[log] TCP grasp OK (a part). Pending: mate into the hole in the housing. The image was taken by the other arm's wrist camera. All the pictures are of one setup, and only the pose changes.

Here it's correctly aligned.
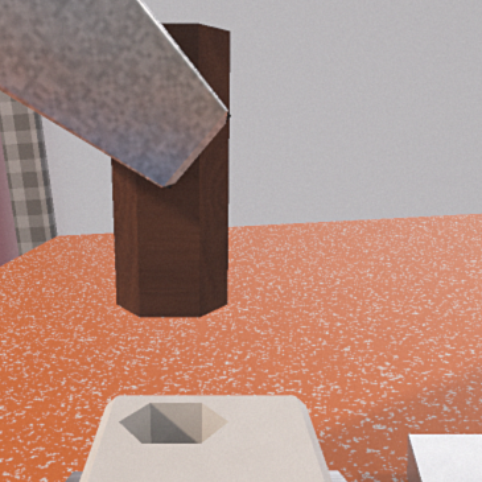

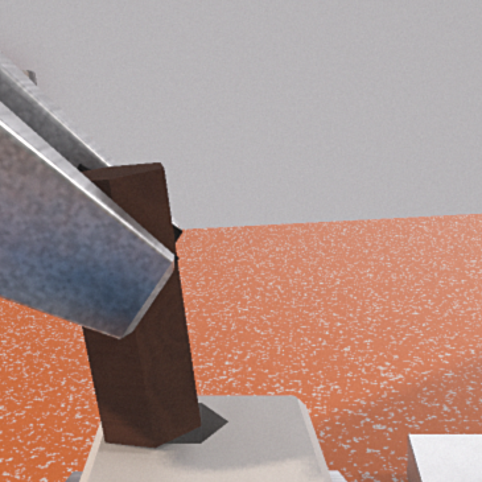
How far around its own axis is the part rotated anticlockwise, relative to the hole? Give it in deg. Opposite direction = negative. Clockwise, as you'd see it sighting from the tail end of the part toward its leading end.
-23

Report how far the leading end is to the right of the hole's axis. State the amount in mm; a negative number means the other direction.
-4

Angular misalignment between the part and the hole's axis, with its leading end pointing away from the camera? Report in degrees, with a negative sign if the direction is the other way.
2
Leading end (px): (152, 421)
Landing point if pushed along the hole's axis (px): (152, 428)
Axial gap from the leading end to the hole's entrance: 2 mm

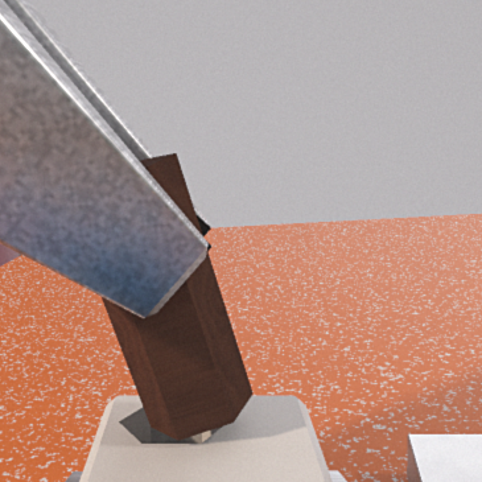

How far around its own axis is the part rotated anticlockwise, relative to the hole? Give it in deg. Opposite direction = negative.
5

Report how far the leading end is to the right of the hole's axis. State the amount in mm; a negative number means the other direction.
6

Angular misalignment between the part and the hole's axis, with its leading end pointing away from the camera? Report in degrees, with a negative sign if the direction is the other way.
2
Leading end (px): (202, 410)
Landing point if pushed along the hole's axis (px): (202, 426)
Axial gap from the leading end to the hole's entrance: 3 mm

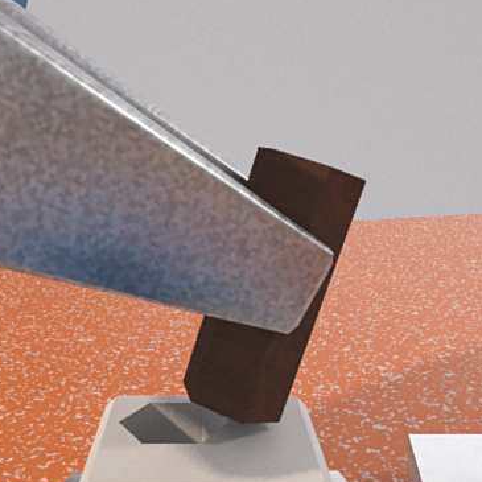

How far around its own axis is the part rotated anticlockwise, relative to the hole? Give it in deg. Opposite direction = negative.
-20

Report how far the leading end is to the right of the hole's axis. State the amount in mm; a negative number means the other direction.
11

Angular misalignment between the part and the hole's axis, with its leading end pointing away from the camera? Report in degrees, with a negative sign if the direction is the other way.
-3
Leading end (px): (230, 401)
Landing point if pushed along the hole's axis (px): (229, 422)
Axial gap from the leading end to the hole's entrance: 5 mm

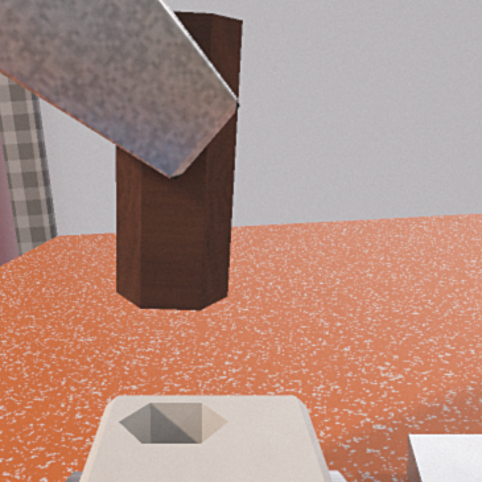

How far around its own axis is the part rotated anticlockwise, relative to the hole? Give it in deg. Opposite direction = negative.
1

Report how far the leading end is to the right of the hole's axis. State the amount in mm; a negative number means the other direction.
0

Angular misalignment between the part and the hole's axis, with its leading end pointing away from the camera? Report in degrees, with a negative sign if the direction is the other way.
3
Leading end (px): (172, 294)
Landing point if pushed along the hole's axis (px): (173, 421)
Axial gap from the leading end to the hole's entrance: 27 mm
